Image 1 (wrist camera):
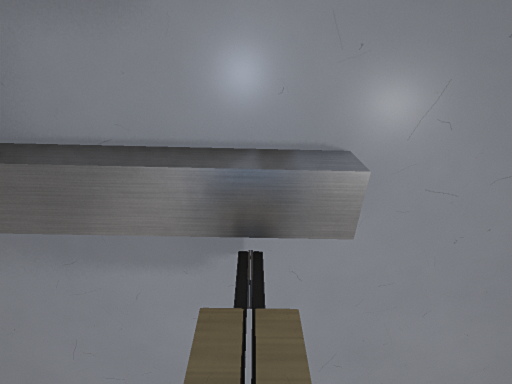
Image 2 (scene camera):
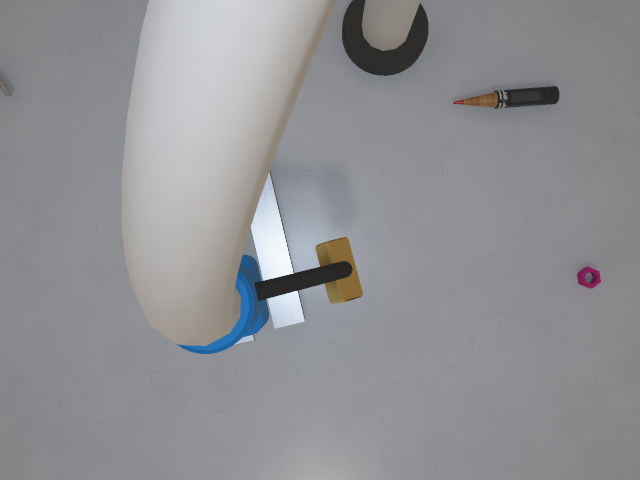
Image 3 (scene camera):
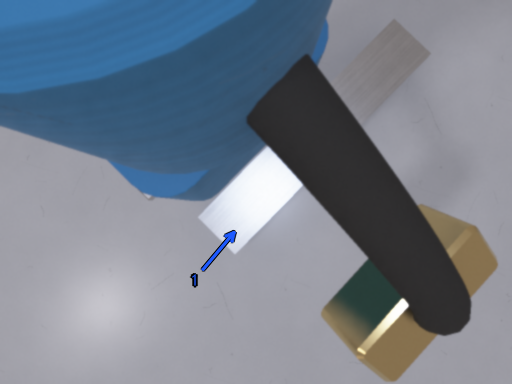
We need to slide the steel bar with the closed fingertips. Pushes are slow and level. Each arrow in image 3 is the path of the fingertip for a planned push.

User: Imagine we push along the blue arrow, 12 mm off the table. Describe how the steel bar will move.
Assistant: It slides along with almost no turn.
